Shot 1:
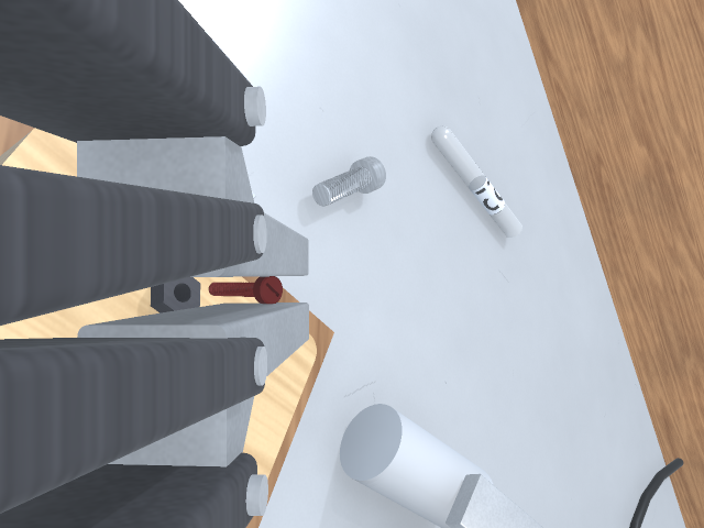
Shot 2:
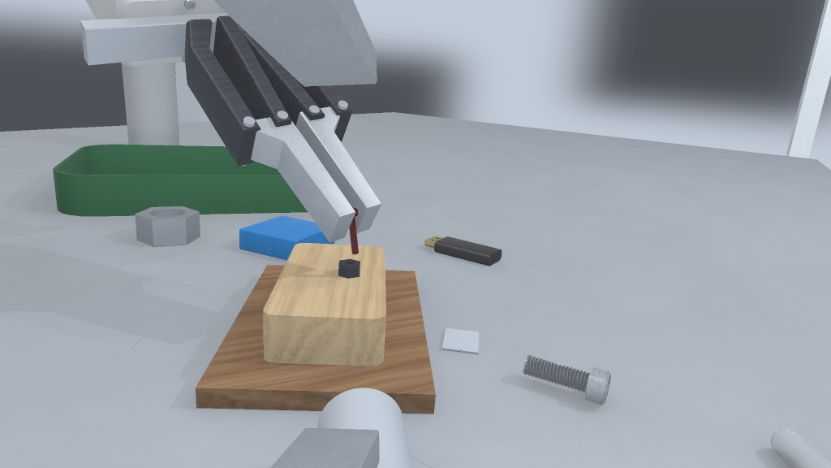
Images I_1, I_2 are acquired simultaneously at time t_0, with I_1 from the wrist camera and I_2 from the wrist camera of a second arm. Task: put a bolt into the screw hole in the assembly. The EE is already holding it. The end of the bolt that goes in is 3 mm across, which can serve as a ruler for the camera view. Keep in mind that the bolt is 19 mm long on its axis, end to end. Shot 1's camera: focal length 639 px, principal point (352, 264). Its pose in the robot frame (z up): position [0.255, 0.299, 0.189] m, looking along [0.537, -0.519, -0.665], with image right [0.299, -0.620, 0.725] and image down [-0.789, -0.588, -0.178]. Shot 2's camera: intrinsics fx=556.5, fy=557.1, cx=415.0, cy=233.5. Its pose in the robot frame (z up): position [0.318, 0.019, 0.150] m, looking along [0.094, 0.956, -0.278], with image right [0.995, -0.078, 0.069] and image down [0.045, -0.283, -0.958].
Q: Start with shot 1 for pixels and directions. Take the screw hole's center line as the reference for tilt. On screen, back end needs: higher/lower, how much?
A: Higher, 9°
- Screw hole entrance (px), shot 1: (182, 292)
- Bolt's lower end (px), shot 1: (213, 289)
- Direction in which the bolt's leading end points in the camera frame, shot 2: [0.06, 0.93, 0.37]
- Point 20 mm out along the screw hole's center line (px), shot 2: (351, 217)
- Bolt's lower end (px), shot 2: (355, 253)
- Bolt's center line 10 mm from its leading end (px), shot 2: (353, 231)
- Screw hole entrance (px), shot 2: (349, 262)
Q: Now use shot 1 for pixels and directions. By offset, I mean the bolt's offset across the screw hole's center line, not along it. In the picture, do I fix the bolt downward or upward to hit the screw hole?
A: Fix it upward in the picture.
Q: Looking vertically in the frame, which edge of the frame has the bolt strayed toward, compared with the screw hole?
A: The bottom edge
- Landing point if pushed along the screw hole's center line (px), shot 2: (354, 265)
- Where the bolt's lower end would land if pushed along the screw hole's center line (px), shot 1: (199, 292)
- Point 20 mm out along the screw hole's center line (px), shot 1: (239, 277)
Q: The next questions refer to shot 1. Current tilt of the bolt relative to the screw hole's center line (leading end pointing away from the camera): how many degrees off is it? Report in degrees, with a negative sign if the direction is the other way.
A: 2
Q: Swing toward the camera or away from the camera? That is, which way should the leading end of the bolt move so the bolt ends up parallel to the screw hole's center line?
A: Toward
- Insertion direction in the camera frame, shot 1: [-0.73, 0.18, 0.67]
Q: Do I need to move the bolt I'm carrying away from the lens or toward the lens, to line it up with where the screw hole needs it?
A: I need to move it toward the lens.
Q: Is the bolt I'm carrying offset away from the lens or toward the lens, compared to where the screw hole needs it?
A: It's offset away from the lens.
